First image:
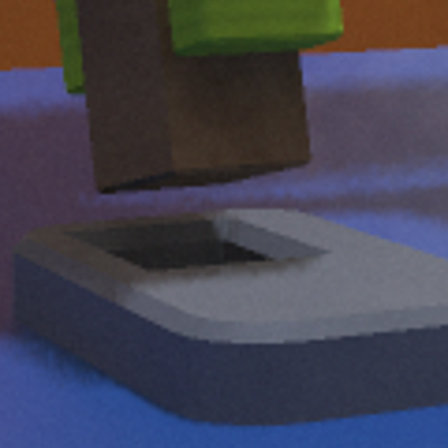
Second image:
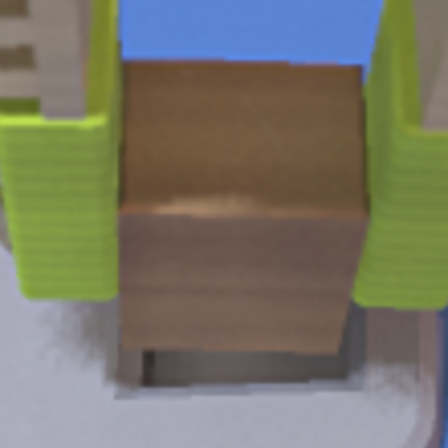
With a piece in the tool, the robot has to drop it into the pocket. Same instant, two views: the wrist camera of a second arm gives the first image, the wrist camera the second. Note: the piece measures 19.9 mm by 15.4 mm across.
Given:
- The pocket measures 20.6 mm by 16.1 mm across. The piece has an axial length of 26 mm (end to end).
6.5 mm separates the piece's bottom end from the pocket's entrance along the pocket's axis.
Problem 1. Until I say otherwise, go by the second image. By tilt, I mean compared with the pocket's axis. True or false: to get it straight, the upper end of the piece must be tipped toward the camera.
False
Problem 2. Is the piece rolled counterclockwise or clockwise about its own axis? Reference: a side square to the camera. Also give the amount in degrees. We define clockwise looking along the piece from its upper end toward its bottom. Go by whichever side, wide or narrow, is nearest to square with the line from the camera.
Counterclockwise, 4°
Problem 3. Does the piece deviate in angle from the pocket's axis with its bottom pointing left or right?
Left
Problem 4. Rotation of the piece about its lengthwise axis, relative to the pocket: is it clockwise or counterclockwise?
Counterclockwise
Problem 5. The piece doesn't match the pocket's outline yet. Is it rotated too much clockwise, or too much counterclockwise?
It's rotated too much counterclockwise.
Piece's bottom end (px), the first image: [201, 180]
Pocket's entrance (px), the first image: [194, 242]
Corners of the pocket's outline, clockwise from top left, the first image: [86, 233], [224, 221], [308, 252], [160, 266]
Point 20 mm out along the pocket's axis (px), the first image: [191, 49]
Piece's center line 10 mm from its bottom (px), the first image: [191, 84]
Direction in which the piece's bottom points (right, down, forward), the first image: [0.11, 0.99, -0.07]
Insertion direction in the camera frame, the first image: [0.01, 0.99, 0.14]
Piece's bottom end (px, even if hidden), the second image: [230, 281]
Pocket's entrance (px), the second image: [242, 303]
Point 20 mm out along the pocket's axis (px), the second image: [201, 201]
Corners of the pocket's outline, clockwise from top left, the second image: [146, 239], [347, 229], [345, 372], [135, 380]
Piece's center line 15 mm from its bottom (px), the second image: [237, 200]
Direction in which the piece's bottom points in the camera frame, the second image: [-0.06, 0.27, 0.96]
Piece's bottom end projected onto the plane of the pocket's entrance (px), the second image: [242, 311]
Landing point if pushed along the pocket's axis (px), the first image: [202, 242]
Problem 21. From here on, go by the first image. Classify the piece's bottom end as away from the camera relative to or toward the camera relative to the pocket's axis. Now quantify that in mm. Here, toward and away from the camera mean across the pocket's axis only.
Away, 0.3 mm
